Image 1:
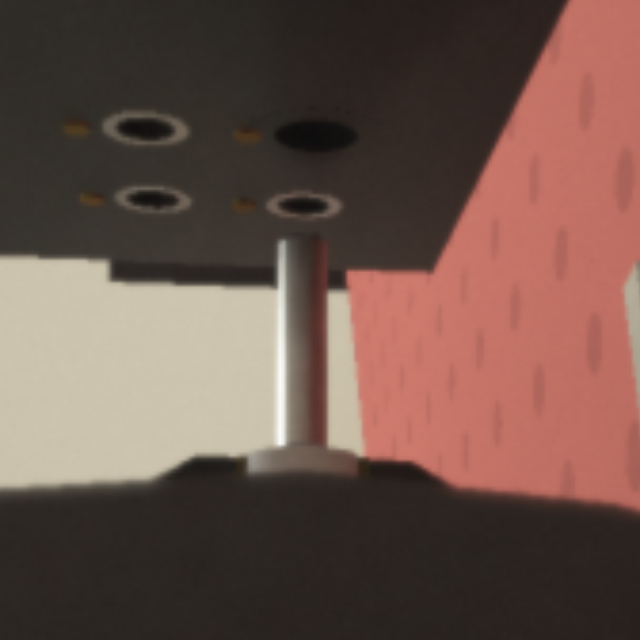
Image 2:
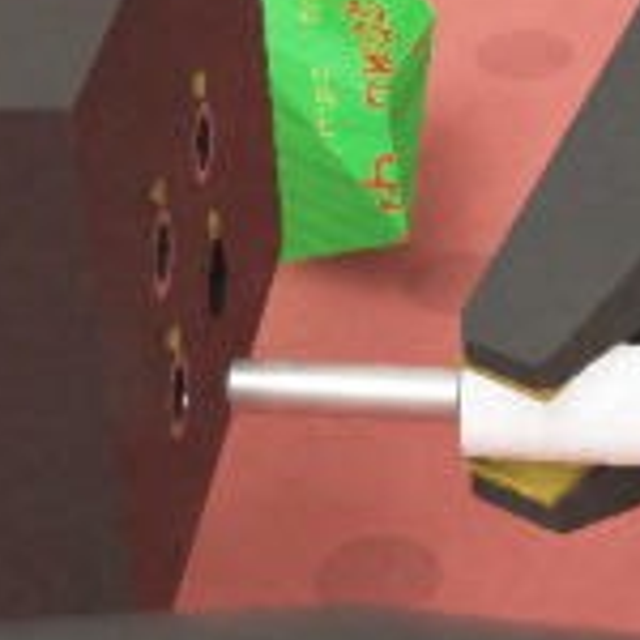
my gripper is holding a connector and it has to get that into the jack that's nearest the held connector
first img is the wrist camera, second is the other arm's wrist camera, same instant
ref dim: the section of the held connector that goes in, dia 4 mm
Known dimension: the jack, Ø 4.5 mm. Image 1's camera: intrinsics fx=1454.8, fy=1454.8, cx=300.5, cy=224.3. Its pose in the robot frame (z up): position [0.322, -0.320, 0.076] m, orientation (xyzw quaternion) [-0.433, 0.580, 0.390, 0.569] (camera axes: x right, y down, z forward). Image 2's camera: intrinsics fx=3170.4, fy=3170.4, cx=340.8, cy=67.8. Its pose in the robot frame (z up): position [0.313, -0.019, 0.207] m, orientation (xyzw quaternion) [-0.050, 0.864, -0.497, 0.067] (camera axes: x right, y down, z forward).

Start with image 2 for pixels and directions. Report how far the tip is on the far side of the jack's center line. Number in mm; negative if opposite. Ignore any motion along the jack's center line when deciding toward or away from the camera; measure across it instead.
1.2

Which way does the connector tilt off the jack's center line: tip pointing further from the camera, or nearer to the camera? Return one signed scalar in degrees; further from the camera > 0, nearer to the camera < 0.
-1

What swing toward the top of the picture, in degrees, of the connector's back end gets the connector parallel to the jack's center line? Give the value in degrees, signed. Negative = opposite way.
1
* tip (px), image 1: (303, 237)
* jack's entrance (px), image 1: (303, 205)
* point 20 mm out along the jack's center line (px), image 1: (298, 442)
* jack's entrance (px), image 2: (178, 395)
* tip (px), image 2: (226, 384)
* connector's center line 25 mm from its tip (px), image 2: (563, 401)
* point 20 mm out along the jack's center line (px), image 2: (447, 405)
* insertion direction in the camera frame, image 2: [-0.99, -0.02, 0.16]
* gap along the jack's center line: 3.3 mm
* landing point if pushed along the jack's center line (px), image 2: (182, 382)
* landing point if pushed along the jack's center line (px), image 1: (304, 199)
